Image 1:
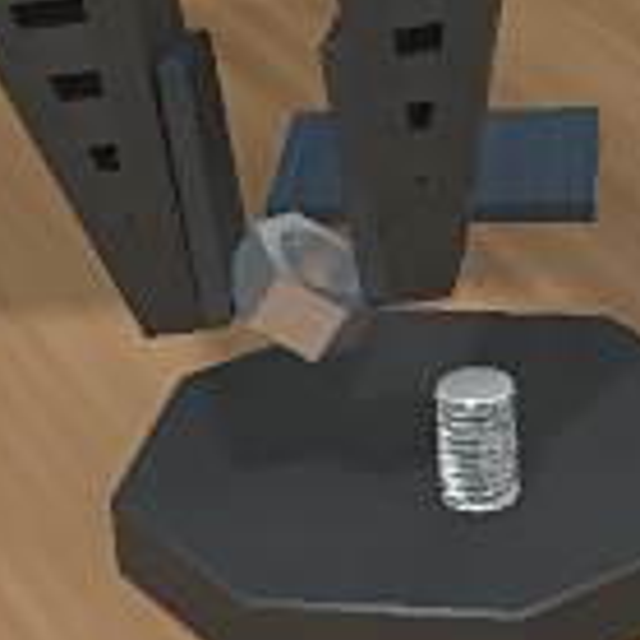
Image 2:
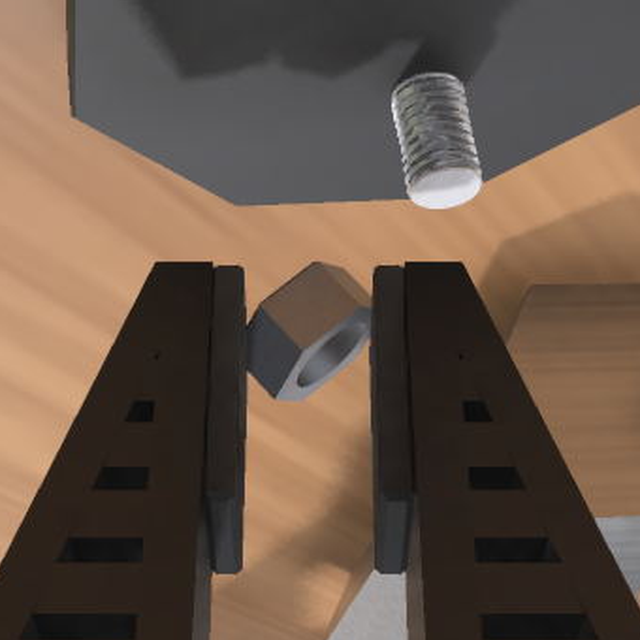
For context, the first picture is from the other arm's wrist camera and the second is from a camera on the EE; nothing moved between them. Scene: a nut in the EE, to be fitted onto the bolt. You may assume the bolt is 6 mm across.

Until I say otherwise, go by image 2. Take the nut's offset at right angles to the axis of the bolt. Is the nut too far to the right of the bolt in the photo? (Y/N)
N

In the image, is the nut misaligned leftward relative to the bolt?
Yes

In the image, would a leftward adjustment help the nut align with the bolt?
No

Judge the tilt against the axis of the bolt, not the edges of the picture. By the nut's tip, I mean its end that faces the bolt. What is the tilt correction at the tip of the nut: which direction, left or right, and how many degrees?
Right, 33°

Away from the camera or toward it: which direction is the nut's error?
Away from the camera.

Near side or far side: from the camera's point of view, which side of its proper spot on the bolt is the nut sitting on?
Far side

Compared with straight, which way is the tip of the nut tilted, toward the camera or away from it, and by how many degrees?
Toward the camera, 8°
